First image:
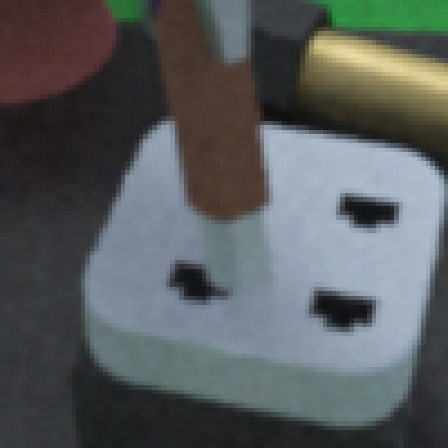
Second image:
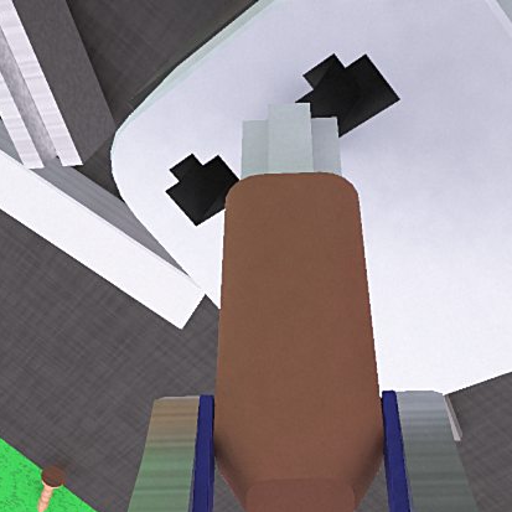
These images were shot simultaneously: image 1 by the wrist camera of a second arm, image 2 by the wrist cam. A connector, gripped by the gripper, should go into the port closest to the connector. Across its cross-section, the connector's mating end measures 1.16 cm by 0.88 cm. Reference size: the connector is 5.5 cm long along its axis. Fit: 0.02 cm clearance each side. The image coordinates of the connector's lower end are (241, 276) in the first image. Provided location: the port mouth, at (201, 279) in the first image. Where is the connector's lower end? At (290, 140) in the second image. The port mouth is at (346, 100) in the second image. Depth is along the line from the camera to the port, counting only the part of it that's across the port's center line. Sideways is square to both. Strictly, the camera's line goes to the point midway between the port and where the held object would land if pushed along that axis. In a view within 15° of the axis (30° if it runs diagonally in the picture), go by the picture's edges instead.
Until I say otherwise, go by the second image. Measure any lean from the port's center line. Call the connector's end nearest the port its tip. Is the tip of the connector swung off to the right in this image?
No.

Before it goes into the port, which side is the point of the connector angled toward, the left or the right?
It's angled toward the left.

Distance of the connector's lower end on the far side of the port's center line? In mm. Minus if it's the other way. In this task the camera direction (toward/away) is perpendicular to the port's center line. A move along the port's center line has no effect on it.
7.1

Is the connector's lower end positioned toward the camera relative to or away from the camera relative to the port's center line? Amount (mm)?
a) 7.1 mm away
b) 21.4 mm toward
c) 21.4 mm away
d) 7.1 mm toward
a

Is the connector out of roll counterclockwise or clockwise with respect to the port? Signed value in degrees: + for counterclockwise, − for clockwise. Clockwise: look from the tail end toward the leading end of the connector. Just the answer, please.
-41
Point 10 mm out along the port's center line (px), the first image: (201, 242)
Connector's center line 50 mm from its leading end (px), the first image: (197, 16)
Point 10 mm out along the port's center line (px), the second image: (319, 140)
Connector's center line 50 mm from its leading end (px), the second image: (299, 457)
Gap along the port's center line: 3.6 mm
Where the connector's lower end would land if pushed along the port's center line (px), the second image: (299, 126)
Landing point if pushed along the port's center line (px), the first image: (241, 289)

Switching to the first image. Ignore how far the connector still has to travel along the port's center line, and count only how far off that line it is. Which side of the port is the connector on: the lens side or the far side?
the lens side

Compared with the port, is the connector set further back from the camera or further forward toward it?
Further forward
